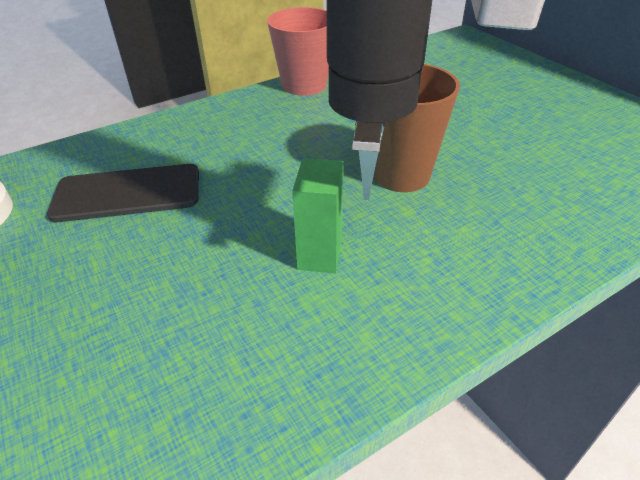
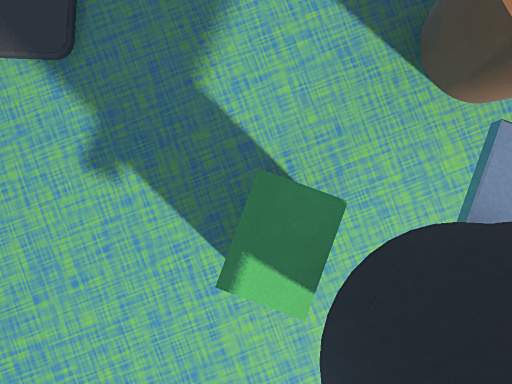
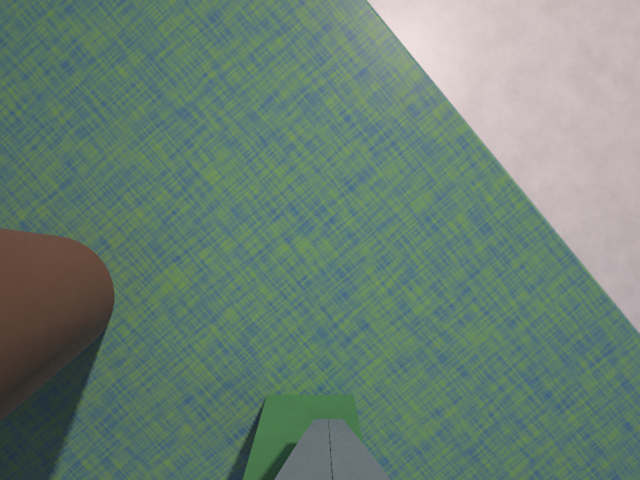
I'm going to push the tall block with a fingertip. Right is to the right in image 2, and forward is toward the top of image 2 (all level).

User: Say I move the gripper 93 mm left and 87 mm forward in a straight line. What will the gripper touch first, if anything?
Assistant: The tall block
